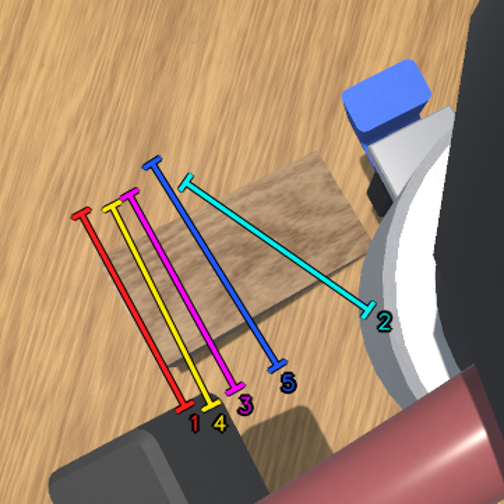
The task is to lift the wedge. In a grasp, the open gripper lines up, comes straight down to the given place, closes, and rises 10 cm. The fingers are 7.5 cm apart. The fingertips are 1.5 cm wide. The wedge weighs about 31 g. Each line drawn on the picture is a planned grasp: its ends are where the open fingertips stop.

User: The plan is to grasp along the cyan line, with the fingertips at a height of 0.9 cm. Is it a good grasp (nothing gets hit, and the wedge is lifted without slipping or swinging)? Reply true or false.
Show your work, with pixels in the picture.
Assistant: Open fingertips: (185, 182) and (368, 310)
Way in: clear.
The fingers overlap it by 1.0 cm from their tips.
They meet a corner or a slope.
That's too steep for friction to hold.
Answer: false
